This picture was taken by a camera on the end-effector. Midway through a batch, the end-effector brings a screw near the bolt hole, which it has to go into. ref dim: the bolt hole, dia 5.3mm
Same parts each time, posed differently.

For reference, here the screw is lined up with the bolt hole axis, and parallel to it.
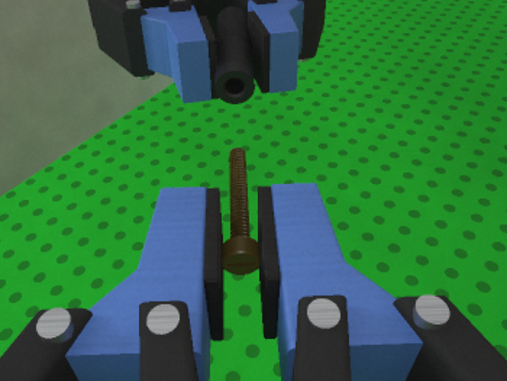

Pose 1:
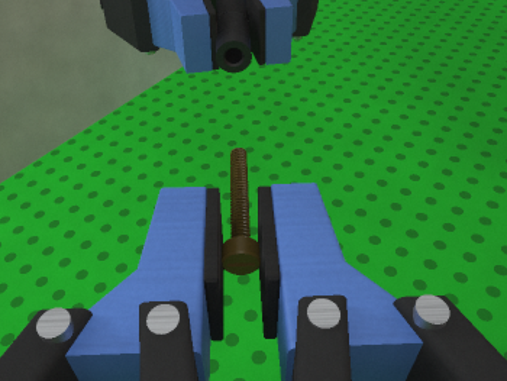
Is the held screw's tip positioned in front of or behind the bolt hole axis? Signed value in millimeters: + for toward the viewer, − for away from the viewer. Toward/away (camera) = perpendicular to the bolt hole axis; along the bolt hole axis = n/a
-0.2
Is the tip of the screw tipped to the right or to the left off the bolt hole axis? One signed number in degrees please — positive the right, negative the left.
1
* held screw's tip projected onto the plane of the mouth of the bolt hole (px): (234, 57)
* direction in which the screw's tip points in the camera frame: [-0.02, -0.66, 0.75]

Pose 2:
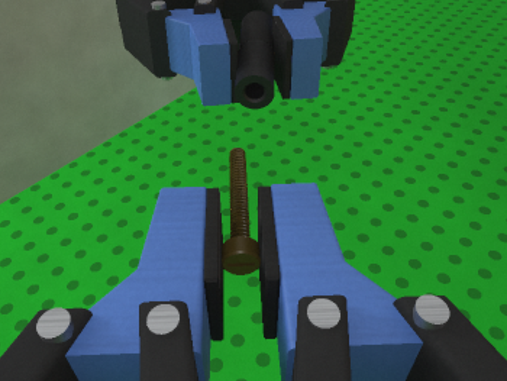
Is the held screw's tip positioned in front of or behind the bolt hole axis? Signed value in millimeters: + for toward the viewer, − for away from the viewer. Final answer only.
-0.2
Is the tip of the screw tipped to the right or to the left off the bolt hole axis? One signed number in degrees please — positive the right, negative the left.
-4
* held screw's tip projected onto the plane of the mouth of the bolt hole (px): (242, 92)
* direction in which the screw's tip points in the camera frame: [-0.03, -0.66, 0.76]

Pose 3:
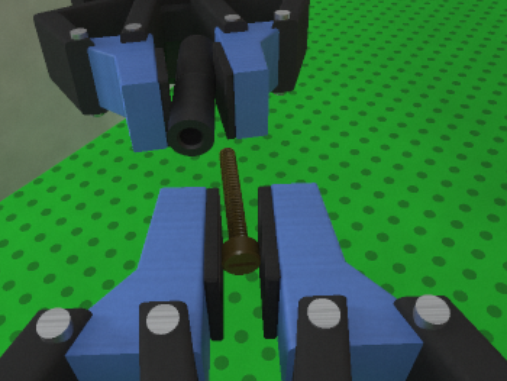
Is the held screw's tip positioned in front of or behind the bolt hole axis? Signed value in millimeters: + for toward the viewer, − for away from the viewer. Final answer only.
-2.2
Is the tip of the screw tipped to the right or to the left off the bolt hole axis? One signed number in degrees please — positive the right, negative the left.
-5
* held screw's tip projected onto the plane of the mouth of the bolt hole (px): (227, 147)
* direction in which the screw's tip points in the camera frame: [-0.11, -0.65, 0.75]

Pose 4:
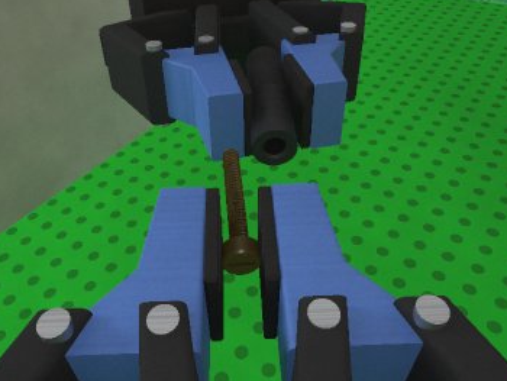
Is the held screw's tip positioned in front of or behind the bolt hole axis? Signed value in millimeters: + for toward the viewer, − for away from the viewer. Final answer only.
1.2
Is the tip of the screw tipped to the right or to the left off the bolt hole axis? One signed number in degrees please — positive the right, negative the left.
-3
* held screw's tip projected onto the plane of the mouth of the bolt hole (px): (230, 148)
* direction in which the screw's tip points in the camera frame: [-0.08, -0.64, 0.76]

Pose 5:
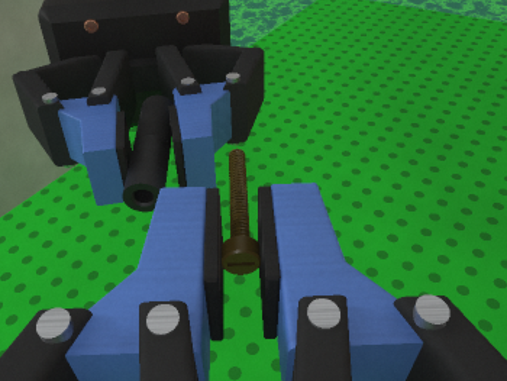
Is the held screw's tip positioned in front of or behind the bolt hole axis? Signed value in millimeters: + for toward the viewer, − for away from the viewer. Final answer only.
22.9
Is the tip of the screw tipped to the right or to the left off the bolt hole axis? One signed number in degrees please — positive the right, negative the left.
0
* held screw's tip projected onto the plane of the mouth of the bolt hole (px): (236, 140)
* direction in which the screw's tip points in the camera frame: [-0.03, -0.64, 0.77]

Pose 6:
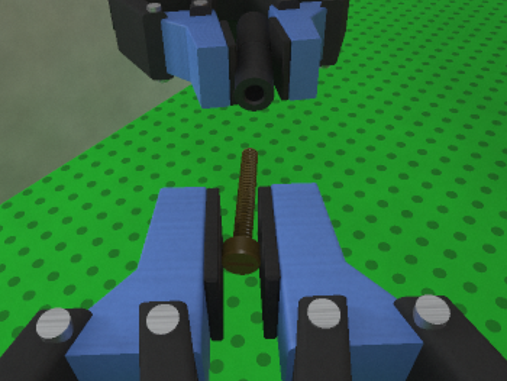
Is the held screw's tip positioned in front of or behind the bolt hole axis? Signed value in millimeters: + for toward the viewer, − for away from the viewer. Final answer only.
0.2
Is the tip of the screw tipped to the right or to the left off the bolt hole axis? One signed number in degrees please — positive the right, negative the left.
3
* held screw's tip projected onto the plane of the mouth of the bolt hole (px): (249, 94)
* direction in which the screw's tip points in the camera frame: [0.07, -0.65, 0.76]
